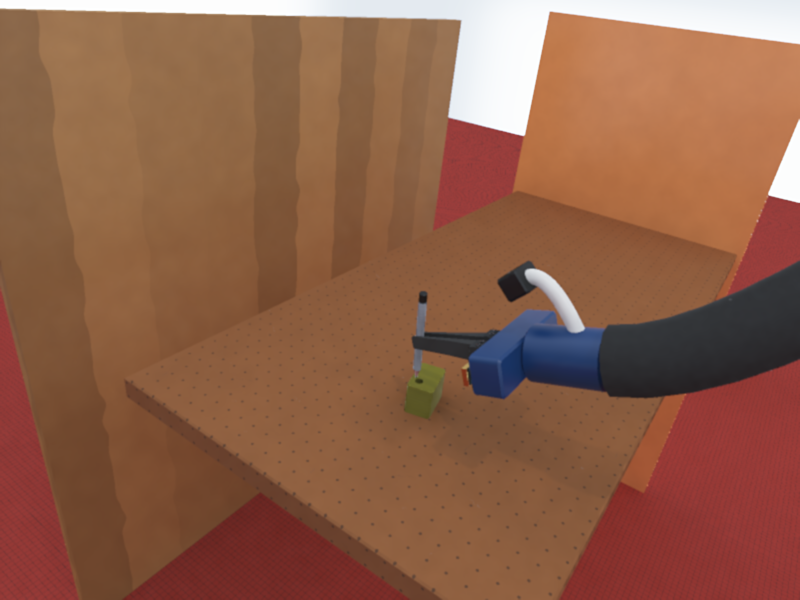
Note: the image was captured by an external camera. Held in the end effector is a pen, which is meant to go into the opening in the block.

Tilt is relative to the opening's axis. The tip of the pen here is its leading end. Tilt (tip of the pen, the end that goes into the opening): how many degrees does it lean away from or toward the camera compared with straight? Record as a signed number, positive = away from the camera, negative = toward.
4.7°
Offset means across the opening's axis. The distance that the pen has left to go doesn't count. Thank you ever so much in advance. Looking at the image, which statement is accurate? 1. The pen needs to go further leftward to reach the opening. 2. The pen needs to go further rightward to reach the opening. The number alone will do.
2
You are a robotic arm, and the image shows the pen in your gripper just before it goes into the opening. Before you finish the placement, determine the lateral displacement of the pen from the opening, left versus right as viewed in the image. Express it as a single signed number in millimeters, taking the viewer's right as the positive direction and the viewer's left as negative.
-4 mm
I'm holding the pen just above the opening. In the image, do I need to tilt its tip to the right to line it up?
No
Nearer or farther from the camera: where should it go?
nearer
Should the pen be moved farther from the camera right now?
No
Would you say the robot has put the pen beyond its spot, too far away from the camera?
Yes
